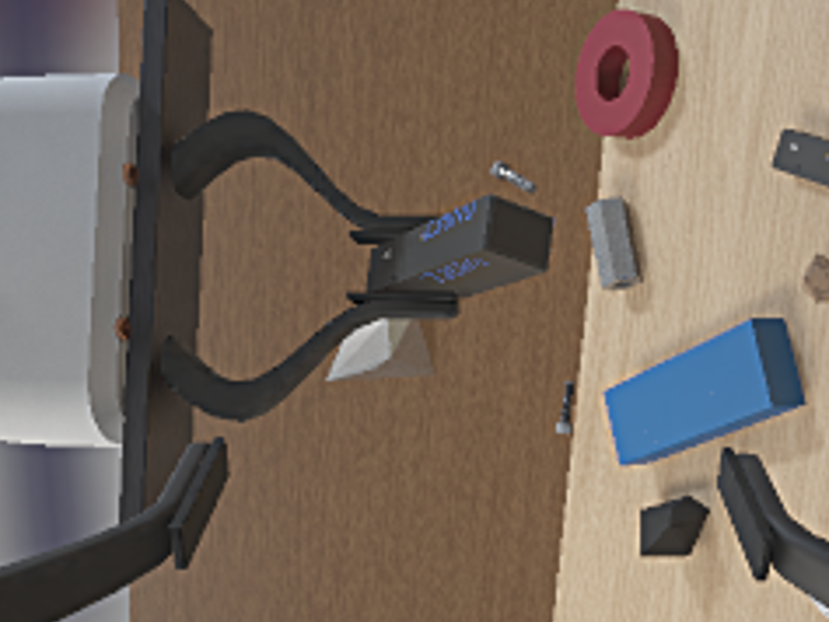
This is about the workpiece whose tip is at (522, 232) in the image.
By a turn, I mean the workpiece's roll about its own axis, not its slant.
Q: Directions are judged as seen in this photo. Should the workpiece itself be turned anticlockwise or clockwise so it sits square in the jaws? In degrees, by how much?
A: anticlockwise, 7°
